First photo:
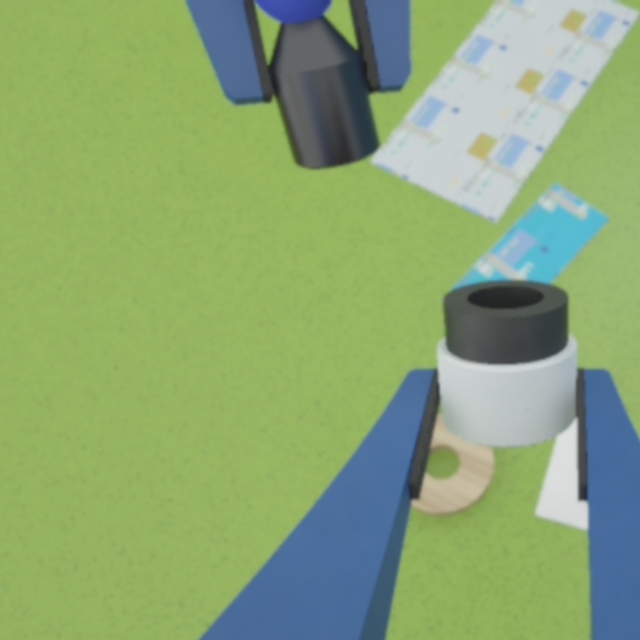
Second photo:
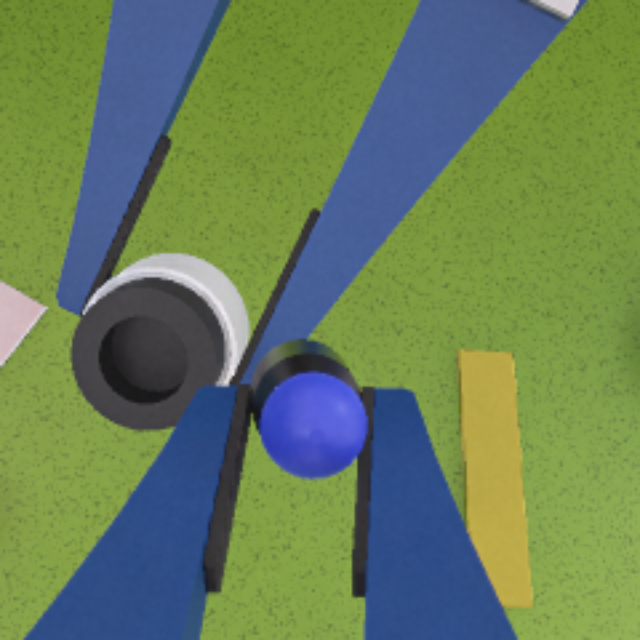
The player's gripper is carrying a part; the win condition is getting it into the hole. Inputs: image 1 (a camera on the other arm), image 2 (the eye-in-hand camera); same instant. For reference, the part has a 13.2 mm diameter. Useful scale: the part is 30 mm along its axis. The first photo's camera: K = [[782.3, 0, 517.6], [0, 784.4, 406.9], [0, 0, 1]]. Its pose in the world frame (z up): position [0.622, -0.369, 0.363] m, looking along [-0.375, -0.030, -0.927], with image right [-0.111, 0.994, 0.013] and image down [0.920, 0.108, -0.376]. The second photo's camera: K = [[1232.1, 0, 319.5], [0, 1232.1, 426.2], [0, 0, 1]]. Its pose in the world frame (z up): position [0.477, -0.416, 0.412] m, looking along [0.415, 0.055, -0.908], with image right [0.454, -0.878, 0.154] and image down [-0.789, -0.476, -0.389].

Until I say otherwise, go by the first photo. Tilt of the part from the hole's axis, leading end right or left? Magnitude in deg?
Right, 8°
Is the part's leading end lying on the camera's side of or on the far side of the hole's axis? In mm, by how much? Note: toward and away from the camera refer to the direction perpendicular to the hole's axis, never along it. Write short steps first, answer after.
The first photo: leading end at [338, 155], hole at [505, 297]
The second photo: leading end at [301, 389], hole at [143, 360]
Let g be the gap along the axis, d the offset away from the first photo's camera, and s the offset to the right in the first photo
s ≈ -25.5 mm
In the first photo it looks 21.6 mm out along the axis: 0.95 g + 0.3 d + 0.03 s = 21.6
In the second photo it looks -11.5 mm out along the axis: 0.33 g + 0.82 d + 0.46 s = -11.5
Solving: g = 26.9 mm, d = -10.5 mm
Answer: Camera's side, 10.5 mm
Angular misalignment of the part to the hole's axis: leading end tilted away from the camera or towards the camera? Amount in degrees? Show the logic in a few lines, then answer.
If it were straight, the part would be seen about 83° from end-on
It's seen about 76° from end-on
Its rear end leans 83 - 76 = 7° towards the camera, so its leading end points away from the camera
Answer: Away, 7°
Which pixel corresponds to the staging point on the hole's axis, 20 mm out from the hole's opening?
[502, 182]
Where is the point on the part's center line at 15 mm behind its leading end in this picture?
[310, 48]
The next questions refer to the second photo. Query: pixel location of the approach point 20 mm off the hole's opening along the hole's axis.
[109, 395]
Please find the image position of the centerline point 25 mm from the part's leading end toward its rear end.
[314, 427]
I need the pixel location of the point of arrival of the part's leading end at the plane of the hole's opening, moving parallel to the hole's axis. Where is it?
[321, 342]
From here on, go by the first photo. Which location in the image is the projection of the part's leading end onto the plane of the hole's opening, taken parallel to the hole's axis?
[358, 325]
